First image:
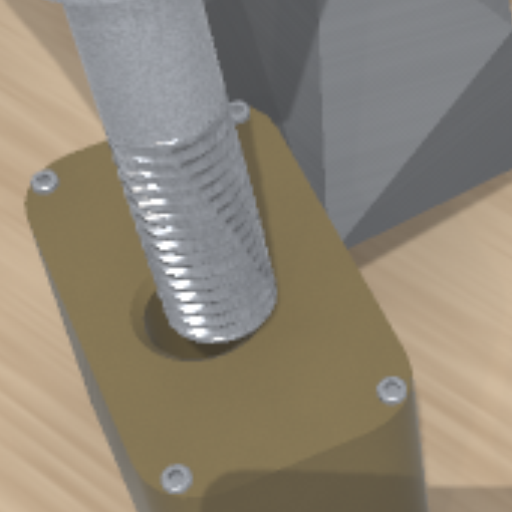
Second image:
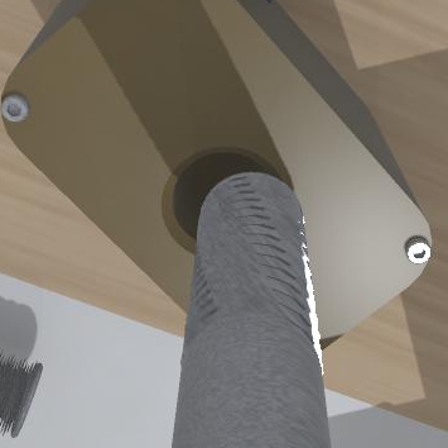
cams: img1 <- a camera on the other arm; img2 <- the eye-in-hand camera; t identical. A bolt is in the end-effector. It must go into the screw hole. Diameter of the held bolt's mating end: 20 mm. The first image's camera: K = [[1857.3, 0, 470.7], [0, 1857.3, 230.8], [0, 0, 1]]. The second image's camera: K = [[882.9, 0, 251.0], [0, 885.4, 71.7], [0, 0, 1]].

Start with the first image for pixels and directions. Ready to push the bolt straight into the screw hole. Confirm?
No. Tilt the bolt's back end 2° to the right and 2° nearer to the camera, pivoting on its leading end. Move the bolt 3.8 mm to the left and 3.3 mm further from the camera. Then push it straight in.
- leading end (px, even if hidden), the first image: (221, 301)
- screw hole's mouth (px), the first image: (199, 305)
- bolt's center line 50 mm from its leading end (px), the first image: (159, 91)
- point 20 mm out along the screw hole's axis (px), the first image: (181, 230)
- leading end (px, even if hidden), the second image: (251, 217)
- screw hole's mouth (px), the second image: (224, 205)
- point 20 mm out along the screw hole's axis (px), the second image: (227, 257)
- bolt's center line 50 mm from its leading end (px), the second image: (251, 384)
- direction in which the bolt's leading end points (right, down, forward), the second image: [0.00, -0.29, 0.96]
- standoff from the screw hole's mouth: 3.6 mm
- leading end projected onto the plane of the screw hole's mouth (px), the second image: (250, 208)
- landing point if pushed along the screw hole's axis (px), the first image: (224, 314)
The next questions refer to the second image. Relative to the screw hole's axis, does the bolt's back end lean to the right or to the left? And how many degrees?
left, 3°
